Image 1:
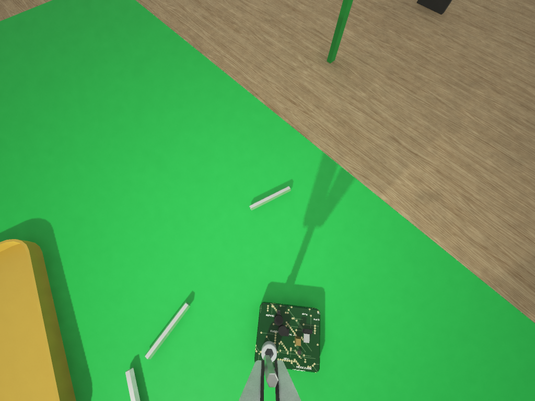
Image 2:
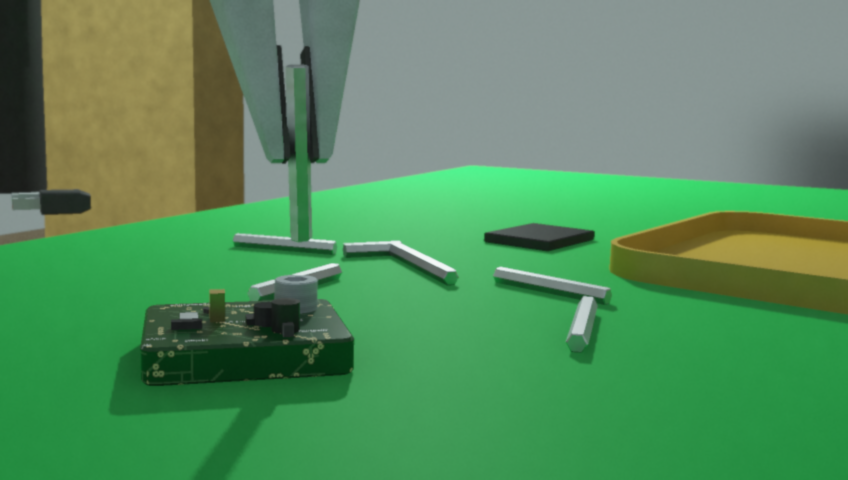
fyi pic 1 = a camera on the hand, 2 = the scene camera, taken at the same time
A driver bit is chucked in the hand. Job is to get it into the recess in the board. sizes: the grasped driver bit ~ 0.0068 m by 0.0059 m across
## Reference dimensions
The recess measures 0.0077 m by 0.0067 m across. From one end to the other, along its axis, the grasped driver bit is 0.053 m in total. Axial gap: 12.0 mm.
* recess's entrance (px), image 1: [269, 353]
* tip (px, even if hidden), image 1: [266, 359]
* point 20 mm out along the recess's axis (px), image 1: [269, 362]
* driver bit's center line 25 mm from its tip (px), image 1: [269, 367]
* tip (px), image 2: [301, 239]
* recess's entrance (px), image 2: [296, 279]
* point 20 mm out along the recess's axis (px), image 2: [296, 214]
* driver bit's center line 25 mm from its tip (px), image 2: [299, 159]
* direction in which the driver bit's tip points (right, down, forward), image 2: [-0.02, 0.96, 0.30]
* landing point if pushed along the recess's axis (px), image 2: [301, 278]
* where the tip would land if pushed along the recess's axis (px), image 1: [267, 354]
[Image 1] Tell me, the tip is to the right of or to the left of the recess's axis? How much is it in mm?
1.8 mm left
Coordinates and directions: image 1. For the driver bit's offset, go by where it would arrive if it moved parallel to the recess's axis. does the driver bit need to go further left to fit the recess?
no
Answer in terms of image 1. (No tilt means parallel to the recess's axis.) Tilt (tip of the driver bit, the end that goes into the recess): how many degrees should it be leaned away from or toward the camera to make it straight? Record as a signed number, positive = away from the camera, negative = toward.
-7°
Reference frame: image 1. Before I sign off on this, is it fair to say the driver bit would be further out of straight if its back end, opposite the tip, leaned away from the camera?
No
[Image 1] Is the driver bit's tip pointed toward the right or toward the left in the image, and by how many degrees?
Toward the left, 3°
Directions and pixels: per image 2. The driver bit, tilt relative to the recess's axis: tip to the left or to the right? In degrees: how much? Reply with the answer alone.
2 deg right
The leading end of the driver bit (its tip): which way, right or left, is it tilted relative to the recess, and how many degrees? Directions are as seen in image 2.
Right, 2°
